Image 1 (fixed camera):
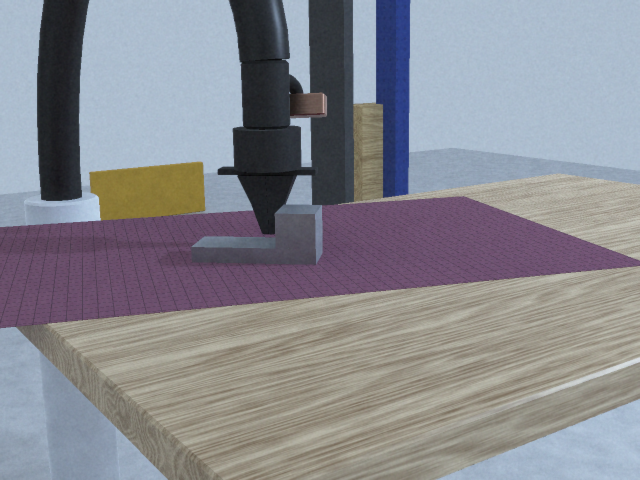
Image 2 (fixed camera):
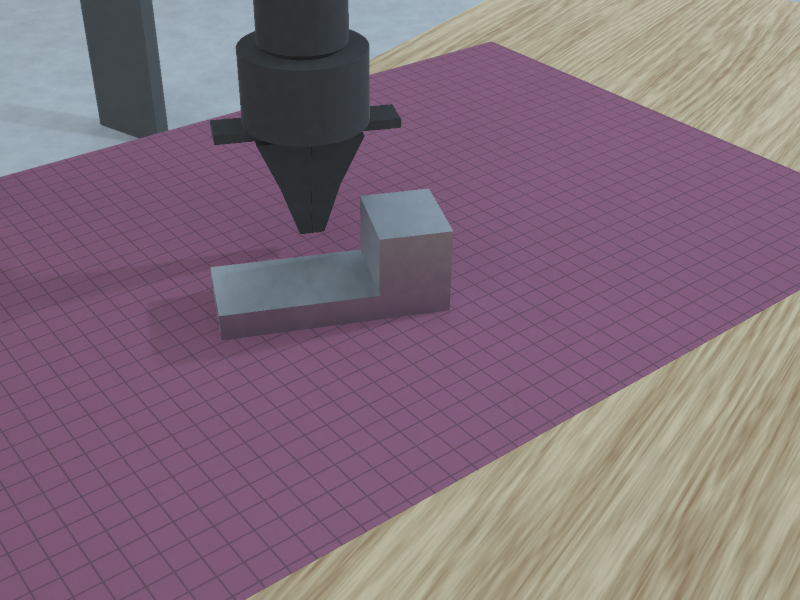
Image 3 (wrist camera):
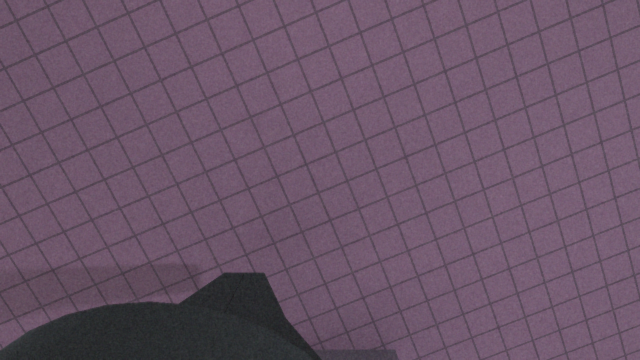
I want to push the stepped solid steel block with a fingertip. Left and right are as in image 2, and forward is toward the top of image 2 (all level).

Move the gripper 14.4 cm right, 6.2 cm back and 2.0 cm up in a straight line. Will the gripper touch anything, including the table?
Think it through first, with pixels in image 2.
Path of the gripper's tip: (310, 229) to (582, 258)
Height above the table: 1.1 cm to 3.2 cm
After 4.3 cm, a finger hits the stepped solid steel block at (382, 193).
Answer: Yes
